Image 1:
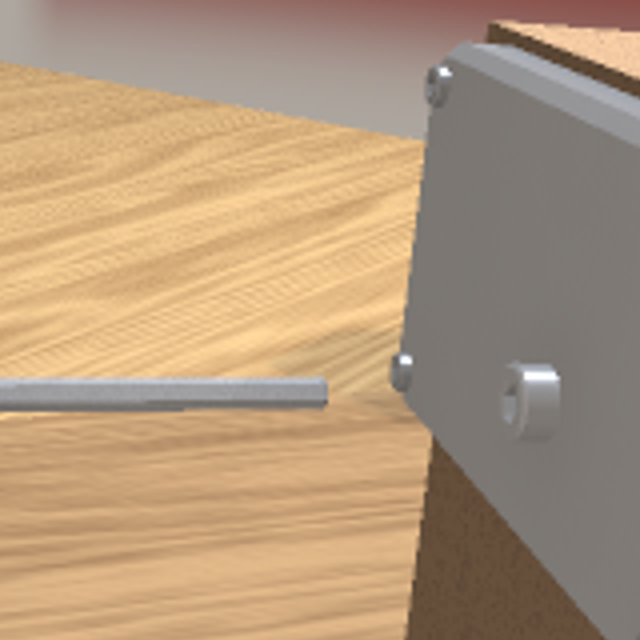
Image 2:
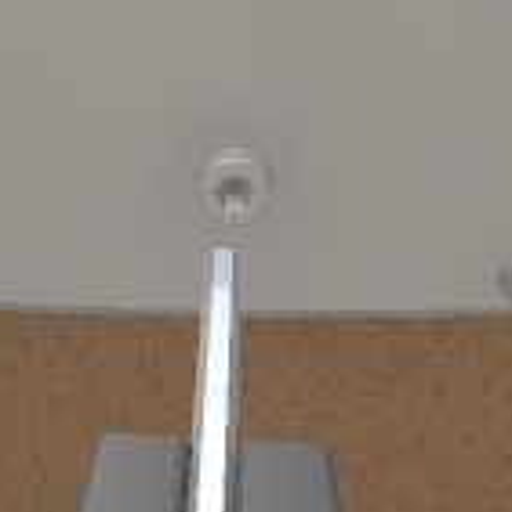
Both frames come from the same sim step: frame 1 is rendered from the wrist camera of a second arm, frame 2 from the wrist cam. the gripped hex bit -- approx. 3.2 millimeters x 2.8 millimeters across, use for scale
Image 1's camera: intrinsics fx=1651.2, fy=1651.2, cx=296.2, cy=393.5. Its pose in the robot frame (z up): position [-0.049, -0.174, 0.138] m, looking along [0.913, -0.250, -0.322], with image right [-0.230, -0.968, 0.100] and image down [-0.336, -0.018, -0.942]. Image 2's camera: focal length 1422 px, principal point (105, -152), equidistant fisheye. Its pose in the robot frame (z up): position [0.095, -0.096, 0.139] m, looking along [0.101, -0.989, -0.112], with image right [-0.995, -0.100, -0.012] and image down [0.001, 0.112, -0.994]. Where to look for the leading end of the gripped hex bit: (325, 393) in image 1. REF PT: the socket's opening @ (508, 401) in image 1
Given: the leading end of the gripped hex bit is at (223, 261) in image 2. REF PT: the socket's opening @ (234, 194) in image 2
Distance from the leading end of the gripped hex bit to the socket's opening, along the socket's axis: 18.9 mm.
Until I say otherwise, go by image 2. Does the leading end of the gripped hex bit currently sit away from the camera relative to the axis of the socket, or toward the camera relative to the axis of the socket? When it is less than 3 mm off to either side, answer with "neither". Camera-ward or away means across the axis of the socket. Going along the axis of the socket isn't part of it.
neither
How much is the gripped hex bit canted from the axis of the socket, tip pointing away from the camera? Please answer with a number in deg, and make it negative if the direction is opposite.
-1
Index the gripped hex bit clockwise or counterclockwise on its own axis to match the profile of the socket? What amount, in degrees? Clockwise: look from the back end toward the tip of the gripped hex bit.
Unclear from this view: probably between 7° clockwise and 23° counterclockwise. A closer look or another angle would help.
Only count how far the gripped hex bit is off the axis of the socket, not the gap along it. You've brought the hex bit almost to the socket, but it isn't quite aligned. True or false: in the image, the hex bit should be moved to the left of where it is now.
False
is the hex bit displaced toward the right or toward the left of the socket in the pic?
toward the left
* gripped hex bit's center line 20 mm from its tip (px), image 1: (120, 394)
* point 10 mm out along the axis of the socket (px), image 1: (413, 400)
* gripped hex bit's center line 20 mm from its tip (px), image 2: (217, 365)
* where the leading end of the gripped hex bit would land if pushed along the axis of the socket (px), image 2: (227, 191)
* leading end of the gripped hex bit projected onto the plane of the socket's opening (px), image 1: (506, 396)
